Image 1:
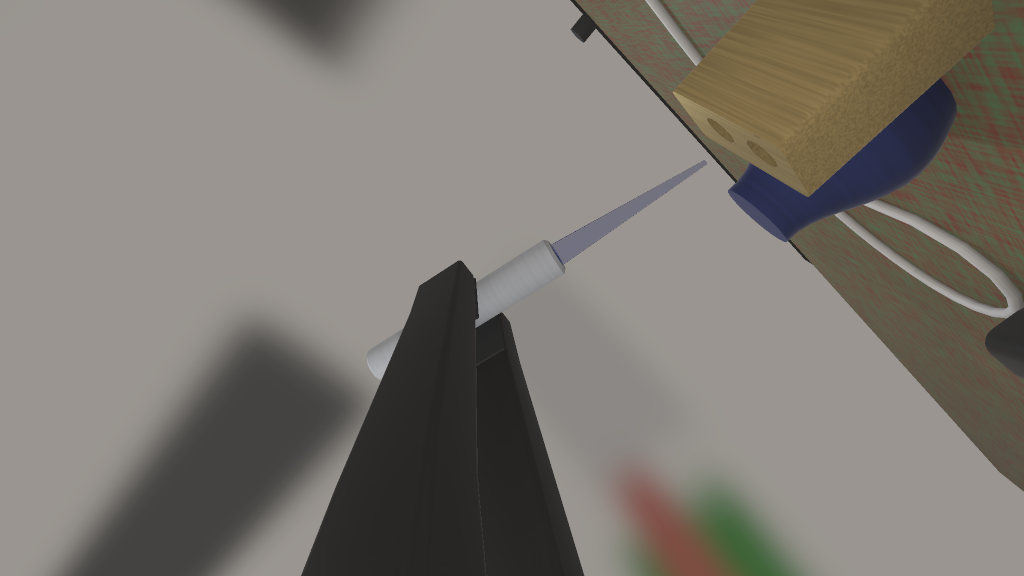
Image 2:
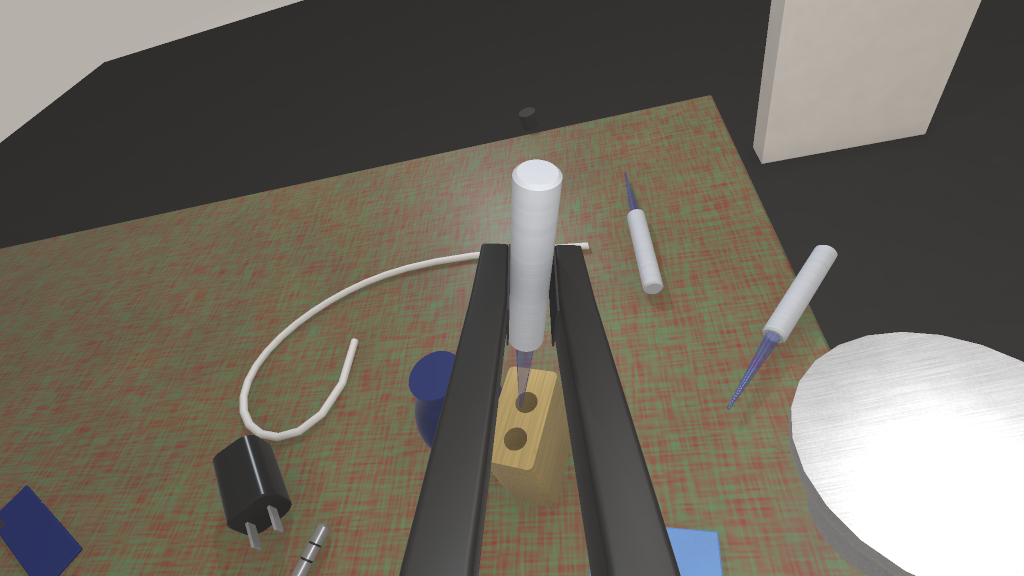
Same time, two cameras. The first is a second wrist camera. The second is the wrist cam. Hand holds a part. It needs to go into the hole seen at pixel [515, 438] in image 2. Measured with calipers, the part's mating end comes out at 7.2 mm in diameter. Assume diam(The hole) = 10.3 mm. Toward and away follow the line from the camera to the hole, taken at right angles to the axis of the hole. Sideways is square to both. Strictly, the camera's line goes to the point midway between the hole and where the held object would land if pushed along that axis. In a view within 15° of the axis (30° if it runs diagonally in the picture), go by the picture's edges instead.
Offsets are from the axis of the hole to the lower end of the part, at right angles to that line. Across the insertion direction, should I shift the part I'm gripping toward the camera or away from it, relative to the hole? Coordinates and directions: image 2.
I should shift it toward the camera.
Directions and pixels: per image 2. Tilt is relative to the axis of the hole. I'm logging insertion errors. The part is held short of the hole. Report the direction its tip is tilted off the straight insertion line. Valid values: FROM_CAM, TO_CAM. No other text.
FROM_CAM
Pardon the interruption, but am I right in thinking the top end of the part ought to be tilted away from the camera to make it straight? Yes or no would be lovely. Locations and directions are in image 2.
Yes
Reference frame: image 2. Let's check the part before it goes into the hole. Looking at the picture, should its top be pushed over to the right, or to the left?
Left
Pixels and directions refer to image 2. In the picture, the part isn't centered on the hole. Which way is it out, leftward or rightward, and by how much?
Rightward, 8.8 mm
